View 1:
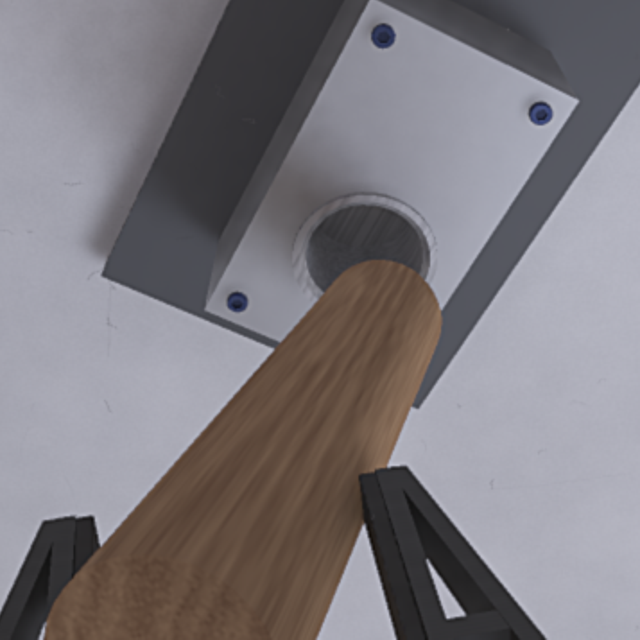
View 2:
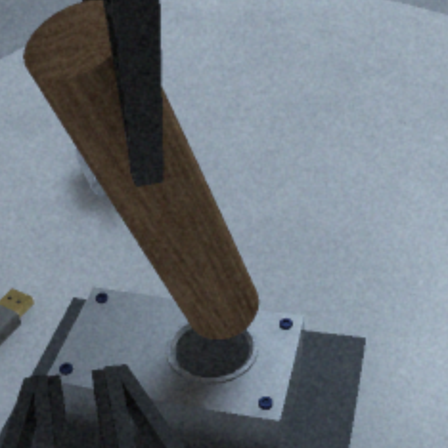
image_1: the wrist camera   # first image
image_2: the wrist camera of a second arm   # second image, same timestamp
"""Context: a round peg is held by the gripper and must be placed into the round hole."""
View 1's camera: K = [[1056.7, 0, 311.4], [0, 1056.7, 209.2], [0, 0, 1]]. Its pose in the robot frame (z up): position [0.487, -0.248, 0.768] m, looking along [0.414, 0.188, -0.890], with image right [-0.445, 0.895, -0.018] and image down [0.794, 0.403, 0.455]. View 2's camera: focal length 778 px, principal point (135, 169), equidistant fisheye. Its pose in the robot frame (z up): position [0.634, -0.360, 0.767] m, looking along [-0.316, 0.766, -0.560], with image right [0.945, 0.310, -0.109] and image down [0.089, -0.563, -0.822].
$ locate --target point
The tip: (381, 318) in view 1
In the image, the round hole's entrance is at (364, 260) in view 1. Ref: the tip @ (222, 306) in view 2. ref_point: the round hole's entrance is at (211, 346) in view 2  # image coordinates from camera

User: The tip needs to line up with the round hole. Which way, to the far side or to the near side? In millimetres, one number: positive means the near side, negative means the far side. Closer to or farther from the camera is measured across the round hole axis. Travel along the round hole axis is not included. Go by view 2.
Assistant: 4.0
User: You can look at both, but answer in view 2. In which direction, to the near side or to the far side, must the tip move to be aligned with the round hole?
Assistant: Near side
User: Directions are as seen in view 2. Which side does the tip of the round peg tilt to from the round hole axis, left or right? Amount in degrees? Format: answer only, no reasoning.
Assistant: Right, 13°
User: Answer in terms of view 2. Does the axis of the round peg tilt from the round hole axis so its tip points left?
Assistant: No
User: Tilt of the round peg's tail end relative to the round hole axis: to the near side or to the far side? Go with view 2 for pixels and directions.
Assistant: Near side
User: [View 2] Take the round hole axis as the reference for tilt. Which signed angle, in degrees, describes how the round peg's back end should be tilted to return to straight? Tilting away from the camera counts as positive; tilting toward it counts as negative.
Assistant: +16°
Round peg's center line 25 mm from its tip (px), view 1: (357, 357)
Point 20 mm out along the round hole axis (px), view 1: (367, 311)
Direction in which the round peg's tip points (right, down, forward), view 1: [0.24, -0.18, 0.96]
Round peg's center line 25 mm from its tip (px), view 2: (201, 267)
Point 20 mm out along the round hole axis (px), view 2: (209, 304)
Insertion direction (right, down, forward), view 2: [0.11, 0.82, 0.56]
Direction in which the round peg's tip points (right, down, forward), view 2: [0.34, 0.60, 0.72]
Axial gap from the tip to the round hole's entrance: 14.8 mm
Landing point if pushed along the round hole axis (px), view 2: (224, 337)
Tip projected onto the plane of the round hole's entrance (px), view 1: (378, 280)
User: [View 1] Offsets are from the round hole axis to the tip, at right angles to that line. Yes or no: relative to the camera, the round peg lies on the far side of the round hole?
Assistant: Yes
